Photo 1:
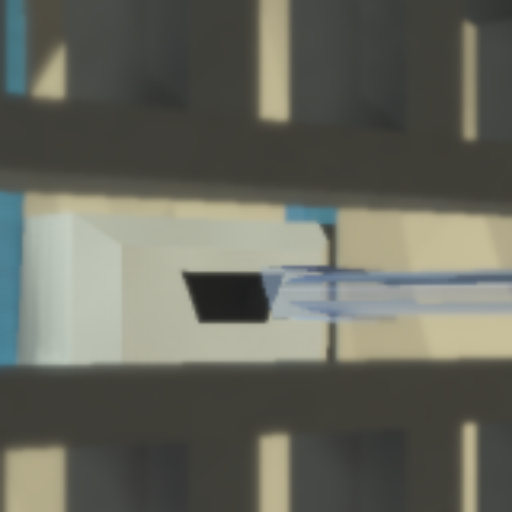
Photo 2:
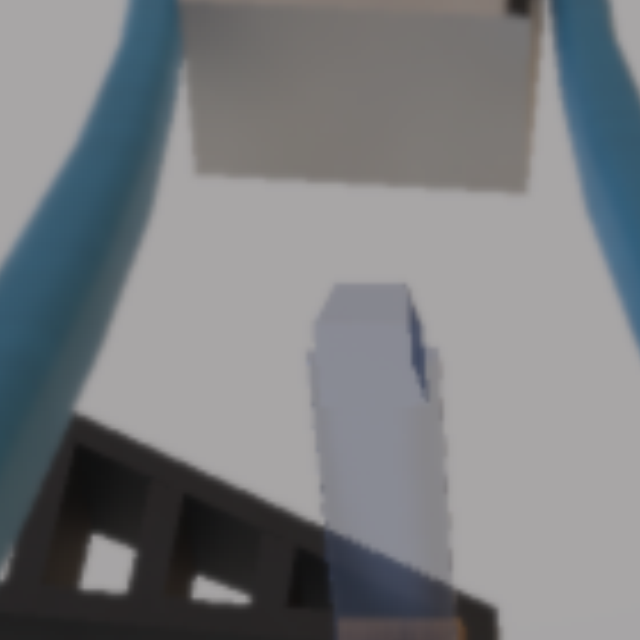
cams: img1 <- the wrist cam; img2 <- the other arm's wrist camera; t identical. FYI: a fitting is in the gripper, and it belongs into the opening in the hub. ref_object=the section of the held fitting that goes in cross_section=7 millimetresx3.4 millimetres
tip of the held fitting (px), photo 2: (368, 302)
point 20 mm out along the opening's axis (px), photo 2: (391, 363)
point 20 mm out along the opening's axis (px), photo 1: (363, 295)

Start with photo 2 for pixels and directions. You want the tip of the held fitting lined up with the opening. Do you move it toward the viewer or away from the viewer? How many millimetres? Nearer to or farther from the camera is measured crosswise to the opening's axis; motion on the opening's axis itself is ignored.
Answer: 0 mm
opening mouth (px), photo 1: (233, 297)
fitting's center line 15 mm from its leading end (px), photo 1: (420, 293)
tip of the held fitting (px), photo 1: (305, 295)
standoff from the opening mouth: 14 mm
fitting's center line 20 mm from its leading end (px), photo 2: (385, 504)
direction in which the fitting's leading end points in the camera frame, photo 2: [-0.04, -0.78, -0.63]
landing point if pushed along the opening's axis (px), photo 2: (361, 140)
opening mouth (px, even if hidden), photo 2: (383, 141)

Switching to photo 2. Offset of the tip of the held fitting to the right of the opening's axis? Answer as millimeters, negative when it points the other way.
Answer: -1

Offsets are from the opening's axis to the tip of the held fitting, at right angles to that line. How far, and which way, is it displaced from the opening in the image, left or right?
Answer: 1 mm left

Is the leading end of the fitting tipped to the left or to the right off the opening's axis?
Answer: left

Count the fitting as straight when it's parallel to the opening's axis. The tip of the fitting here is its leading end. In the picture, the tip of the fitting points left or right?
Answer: left
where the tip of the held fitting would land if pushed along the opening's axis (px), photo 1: (215, 297)
